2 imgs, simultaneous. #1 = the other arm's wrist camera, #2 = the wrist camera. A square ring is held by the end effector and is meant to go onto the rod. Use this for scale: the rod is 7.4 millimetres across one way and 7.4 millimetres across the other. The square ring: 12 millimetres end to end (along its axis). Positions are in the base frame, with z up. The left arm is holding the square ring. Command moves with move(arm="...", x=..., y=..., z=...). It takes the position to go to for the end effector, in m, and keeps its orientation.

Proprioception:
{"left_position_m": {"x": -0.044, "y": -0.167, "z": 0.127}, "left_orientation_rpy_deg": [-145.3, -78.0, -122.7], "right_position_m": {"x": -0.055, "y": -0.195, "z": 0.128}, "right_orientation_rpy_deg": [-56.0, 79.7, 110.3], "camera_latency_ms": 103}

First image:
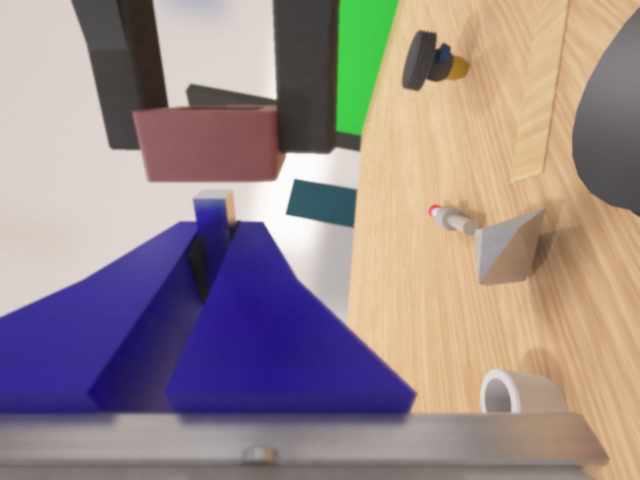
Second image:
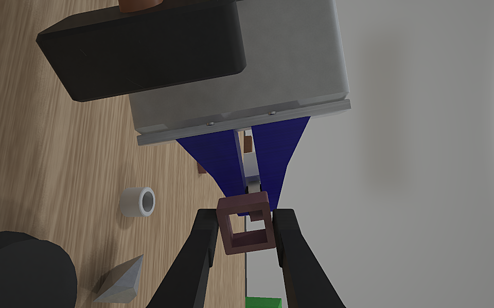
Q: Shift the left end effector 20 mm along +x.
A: move(arm="left", x=-0.024, y=-0.167, z=0.127)
